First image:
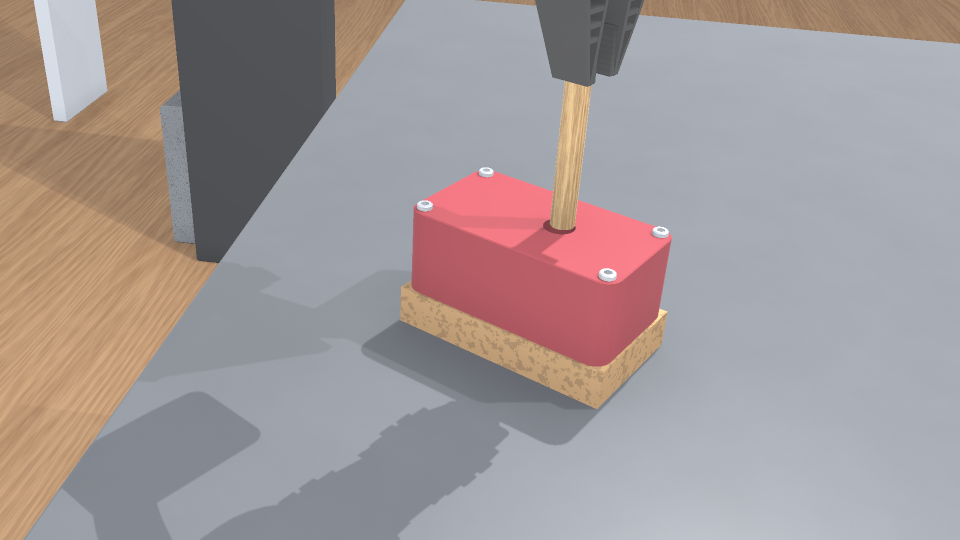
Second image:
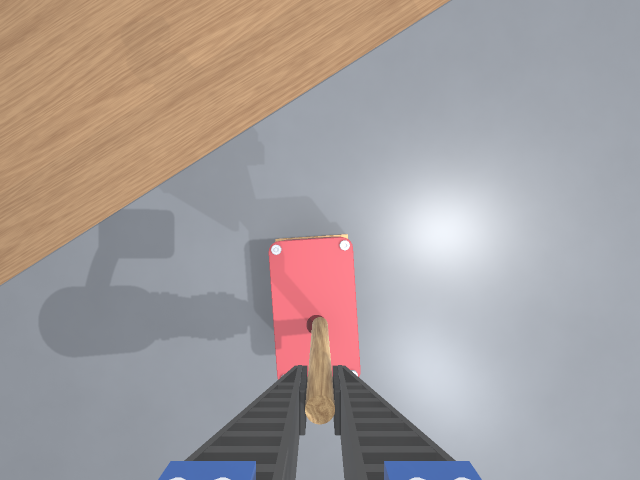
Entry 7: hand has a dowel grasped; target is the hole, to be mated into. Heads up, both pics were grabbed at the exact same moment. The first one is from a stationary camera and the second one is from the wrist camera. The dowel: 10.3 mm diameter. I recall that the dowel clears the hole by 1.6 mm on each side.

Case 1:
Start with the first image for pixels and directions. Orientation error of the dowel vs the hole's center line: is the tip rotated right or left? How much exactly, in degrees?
0.0°
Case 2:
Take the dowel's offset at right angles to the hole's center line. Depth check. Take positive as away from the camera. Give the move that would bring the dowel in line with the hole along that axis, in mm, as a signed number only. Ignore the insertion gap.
-2
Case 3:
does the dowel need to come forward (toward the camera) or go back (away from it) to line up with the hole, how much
forward, 2 mm
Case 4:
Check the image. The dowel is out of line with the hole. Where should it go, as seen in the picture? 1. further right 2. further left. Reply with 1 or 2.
2
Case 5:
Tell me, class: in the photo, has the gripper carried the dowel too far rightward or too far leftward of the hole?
It has carried it too far rightward.
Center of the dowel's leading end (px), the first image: (562, 224)
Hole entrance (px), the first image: (559, 226)
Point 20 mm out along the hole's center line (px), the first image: (564, 182)
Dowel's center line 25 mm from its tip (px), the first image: (568, 168)
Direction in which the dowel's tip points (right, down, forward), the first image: [-0.06, 0.86, 0.50]
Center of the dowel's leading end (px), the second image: (320, 324)
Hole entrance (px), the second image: (316, 324)
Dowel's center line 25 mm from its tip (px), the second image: (320, 340)
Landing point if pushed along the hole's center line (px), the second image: (320, 324)
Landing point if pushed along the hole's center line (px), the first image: (562, 224)
